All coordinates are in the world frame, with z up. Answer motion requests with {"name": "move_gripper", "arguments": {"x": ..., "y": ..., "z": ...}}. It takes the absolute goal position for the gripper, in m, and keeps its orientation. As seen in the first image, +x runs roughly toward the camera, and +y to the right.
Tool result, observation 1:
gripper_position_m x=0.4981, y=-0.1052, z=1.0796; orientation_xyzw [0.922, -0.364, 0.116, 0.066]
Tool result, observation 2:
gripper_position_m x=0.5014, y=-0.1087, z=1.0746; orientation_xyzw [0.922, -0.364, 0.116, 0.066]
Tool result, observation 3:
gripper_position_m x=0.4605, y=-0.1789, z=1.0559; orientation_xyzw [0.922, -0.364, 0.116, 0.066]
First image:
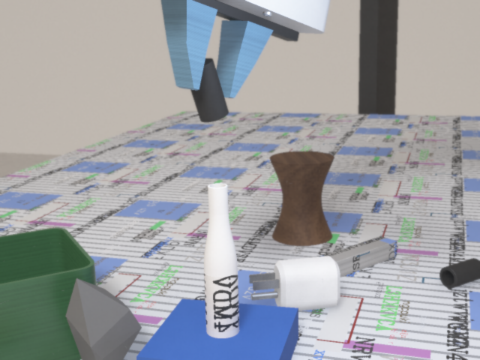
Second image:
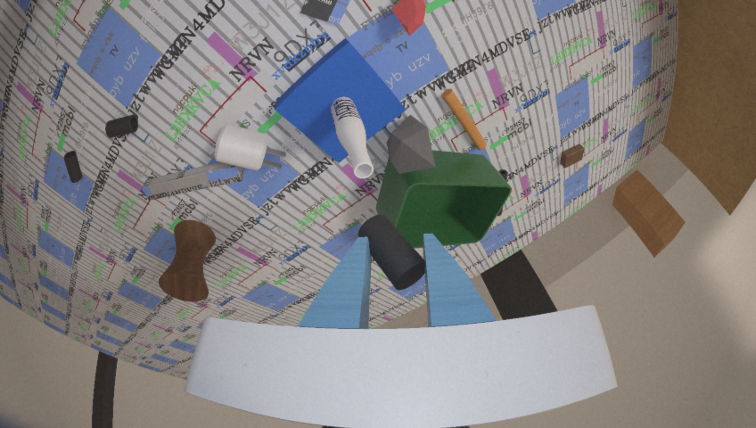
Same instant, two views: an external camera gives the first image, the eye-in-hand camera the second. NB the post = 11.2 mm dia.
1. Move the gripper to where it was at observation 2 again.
{"name": "move_gripper", "arguments": {"x": 0.5014, "y": -0.1087, "z": 1.0746}}

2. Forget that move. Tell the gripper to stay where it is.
{"name": "move_gripper", "arguments": {"x": 0.4605, "y": -0.1789, "z": 1.0559}}
